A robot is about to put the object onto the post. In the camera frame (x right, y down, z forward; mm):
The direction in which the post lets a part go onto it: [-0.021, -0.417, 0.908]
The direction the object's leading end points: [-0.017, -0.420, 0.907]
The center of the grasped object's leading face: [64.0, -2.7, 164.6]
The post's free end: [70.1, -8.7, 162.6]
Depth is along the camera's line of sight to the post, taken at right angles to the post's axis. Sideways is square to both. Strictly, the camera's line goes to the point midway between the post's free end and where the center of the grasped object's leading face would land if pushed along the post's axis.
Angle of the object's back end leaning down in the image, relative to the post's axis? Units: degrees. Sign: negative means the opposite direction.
0

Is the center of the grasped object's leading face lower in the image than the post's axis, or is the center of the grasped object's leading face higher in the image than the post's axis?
Lower

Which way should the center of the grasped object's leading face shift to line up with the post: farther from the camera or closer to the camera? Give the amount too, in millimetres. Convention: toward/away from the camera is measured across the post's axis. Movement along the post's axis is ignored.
0.2 mm farther
